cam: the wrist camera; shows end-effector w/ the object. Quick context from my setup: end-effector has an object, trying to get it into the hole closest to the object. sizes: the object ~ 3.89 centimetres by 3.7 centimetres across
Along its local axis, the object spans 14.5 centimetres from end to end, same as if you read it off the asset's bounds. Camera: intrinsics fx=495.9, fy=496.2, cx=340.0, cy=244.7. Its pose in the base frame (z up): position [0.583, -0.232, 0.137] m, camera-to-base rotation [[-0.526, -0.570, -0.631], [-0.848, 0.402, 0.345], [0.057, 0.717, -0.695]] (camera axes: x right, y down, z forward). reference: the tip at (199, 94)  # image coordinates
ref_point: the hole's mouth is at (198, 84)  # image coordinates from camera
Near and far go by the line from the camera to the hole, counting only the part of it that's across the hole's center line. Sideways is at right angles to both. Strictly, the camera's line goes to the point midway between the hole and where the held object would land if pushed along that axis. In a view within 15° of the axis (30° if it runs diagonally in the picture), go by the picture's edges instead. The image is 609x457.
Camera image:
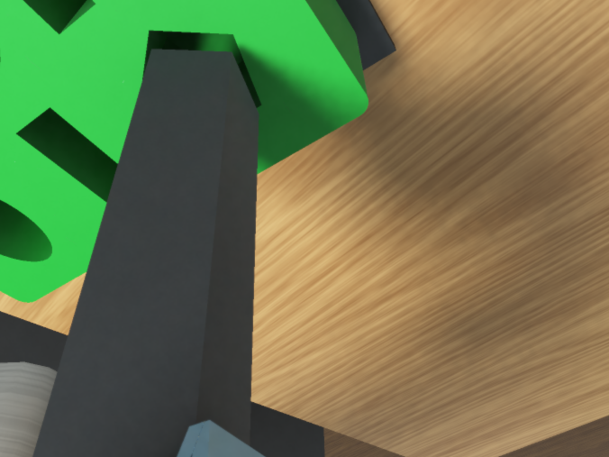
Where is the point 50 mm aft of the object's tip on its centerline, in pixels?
(182, 201)
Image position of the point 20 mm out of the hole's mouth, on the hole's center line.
(189, 116)
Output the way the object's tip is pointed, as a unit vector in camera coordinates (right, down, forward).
[-0.09, -0.77, 0.63]
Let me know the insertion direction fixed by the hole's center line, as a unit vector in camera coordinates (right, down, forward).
[-0.06, -0.72, 0.69]
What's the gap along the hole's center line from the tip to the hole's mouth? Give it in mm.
4.9 mm
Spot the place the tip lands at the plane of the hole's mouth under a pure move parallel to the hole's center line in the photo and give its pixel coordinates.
(201, 87)
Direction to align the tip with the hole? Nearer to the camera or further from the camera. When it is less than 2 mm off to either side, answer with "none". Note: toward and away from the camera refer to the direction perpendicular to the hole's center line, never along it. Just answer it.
none
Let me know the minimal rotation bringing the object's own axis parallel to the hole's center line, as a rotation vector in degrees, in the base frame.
[1, 5, 0]
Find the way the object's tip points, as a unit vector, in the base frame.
[0.09, -0.02, -1.00]
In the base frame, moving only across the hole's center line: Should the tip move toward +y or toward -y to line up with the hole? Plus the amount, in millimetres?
+y, 0.1 mm
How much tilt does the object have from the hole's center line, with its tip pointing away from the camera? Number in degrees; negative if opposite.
-4
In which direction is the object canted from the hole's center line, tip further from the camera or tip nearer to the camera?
Nearer
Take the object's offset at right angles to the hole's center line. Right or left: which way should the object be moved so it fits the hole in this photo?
left
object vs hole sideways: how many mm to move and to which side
1.1 mm, left
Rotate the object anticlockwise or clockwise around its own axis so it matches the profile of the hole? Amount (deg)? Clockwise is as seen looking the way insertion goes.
0 degrees
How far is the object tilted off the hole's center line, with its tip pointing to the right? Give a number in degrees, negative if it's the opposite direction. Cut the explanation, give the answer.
-4
